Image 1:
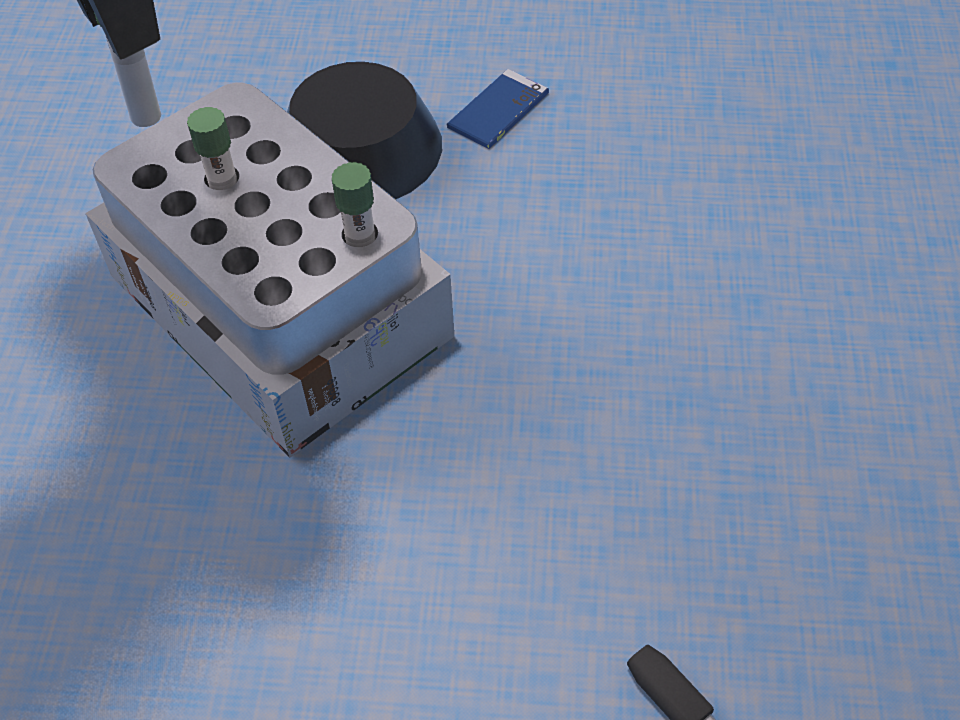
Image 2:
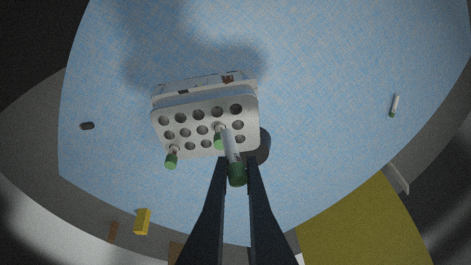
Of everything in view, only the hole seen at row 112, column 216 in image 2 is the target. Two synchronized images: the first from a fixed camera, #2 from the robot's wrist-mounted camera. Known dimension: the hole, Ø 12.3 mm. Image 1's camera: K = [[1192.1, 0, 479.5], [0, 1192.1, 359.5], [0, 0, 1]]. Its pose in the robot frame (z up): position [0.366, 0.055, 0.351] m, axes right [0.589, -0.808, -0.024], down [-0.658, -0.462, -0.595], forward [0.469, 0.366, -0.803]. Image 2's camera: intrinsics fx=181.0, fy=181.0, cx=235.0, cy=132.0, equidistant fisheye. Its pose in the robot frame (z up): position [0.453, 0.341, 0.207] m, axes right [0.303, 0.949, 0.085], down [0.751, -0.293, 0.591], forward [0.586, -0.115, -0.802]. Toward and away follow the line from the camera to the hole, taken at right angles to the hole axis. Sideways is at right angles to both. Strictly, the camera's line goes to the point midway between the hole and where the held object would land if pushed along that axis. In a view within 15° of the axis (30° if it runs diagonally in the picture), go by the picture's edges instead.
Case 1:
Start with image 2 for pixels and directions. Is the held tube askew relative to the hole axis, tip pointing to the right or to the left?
left
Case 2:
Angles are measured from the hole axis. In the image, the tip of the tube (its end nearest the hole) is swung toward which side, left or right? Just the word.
left
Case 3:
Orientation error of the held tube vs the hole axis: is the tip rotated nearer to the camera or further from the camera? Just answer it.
nearer
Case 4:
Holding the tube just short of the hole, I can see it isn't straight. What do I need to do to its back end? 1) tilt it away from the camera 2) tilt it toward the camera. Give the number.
2
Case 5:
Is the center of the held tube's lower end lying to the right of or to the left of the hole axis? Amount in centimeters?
right, 0.75 cm
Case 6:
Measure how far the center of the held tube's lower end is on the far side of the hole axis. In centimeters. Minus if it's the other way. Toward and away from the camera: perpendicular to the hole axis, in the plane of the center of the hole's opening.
0.04
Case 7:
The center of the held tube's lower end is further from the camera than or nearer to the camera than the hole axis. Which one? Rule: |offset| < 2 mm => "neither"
neither
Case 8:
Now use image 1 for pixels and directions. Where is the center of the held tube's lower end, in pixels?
[146, 119]
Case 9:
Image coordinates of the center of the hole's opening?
[178, 203]
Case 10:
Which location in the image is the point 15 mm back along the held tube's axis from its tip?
[135, 78]
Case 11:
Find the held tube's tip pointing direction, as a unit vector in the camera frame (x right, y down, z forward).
[0.04, 0.69, 0.72]
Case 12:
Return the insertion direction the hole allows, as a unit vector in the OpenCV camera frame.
[0.02, 0.59, 0.80]
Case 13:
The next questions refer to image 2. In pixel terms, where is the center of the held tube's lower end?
[226, 132]
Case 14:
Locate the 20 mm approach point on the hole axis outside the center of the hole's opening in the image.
[216, 123]
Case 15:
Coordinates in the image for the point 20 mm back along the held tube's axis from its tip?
[231, 150]
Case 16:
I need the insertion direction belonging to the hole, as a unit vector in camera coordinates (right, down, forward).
[-0.09, -0.59, 0.80]
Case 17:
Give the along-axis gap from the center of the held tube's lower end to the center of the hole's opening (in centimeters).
3.22 cm
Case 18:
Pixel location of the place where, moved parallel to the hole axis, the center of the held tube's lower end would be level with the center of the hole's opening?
[224, 112]
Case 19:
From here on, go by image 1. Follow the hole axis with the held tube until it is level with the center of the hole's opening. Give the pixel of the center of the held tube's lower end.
[169, 190]
